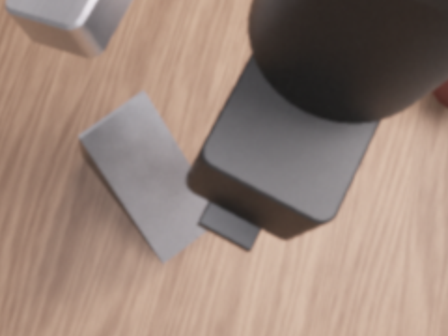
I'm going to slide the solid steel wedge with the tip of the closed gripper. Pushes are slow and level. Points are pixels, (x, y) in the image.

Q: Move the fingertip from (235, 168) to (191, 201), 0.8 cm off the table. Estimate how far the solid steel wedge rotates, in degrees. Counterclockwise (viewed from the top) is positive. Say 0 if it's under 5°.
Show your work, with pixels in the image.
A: In the image, it goes mostly left.
The center of mass is at (140, 166).
The push's line passes below the center of mass.
Pushing left, below the center of mass, turns it clockwise.
Answer: -21
